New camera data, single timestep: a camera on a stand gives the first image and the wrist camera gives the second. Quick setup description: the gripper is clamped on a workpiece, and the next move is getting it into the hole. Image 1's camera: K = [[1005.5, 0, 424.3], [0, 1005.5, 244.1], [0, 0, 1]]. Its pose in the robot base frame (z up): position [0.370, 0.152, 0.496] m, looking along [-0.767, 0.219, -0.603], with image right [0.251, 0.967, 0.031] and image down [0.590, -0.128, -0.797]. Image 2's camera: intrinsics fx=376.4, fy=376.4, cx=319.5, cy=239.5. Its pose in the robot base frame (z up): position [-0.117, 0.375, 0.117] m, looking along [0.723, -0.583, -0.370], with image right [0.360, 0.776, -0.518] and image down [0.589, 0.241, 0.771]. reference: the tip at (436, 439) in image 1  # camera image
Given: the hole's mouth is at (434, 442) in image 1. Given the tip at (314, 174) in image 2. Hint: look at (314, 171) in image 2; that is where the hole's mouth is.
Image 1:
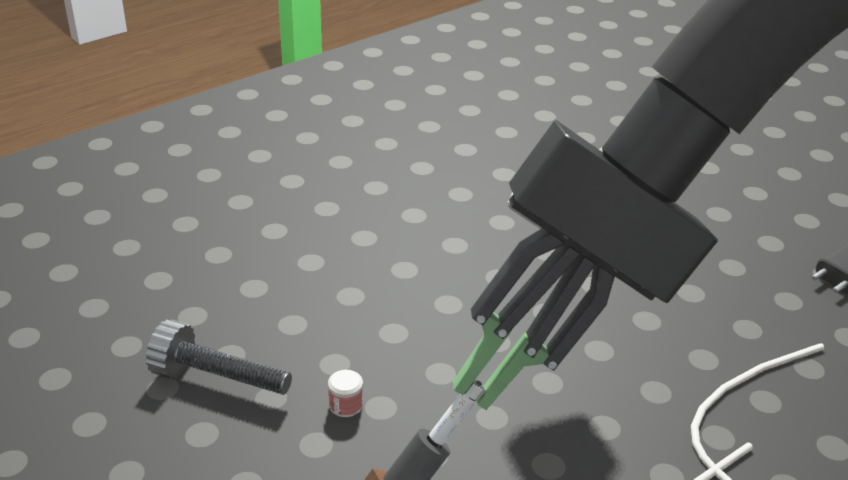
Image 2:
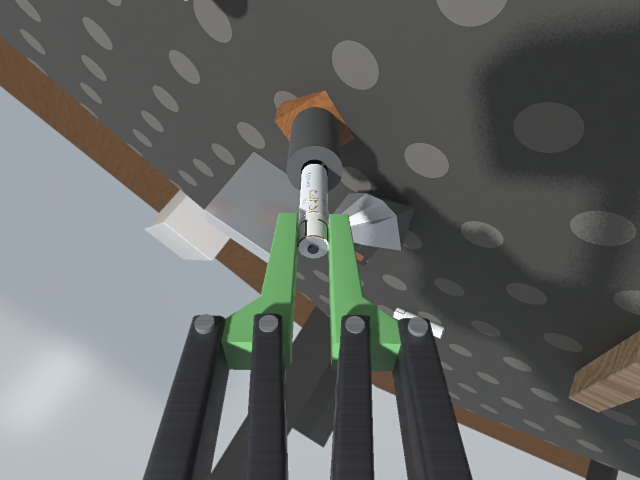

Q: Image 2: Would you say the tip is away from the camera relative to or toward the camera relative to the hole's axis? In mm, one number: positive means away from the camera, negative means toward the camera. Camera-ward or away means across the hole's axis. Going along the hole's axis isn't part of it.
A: 0

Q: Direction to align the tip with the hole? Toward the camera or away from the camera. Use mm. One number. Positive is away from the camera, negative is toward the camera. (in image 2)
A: 0

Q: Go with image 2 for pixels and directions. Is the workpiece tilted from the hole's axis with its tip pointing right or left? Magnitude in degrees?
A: 0.0 degrees

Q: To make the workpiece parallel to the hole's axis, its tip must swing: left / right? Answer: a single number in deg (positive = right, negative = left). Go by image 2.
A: 0.0

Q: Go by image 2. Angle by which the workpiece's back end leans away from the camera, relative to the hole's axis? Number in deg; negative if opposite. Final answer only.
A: 0.0
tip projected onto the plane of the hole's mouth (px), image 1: (434, 442)
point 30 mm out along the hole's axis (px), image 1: (463, 404)
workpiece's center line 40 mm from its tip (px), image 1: (474, 389)
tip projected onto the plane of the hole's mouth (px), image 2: (314, 171)
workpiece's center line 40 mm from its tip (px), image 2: (313, 239)
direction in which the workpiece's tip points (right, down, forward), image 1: [-0.57, 0.79, 0.24]
